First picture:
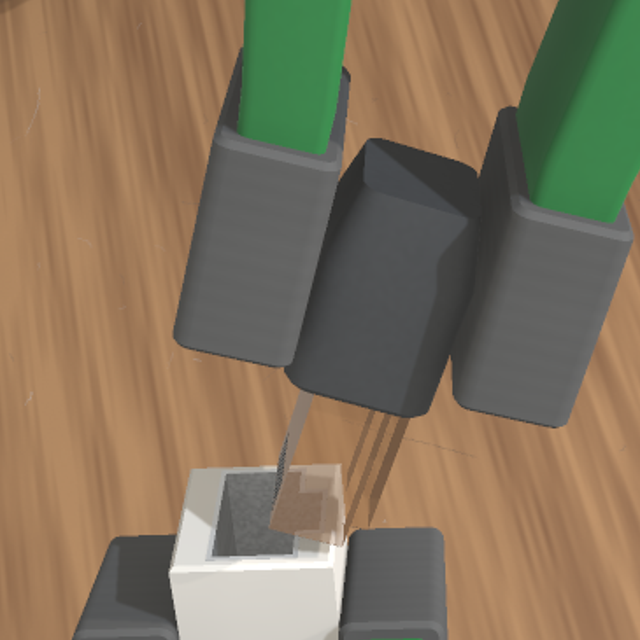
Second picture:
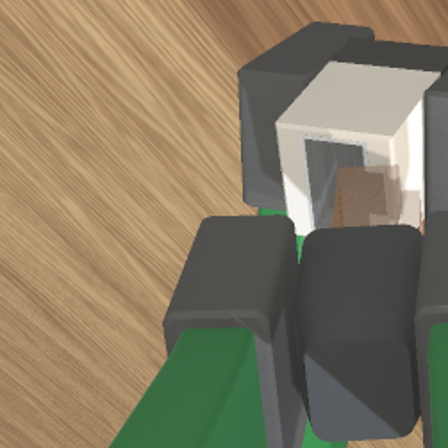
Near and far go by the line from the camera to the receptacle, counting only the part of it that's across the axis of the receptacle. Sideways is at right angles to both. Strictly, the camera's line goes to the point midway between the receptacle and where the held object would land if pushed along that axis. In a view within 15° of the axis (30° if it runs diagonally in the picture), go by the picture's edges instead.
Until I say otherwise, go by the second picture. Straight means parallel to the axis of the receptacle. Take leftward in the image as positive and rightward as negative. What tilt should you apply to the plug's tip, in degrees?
-14.9°
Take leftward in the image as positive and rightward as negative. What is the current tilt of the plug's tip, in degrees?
14.9°
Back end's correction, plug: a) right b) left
b
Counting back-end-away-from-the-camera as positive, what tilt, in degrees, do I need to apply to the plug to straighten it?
14.0 degrees
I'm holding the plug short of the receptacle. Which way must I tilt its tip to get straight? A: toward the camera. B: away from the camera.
A
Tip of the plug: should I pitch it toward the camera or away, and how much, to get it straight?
Toward, 14.0°
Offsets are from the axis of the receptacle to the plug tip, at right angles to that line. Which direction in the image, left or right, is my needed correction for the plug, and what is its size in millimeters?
Left, 4.6 mm
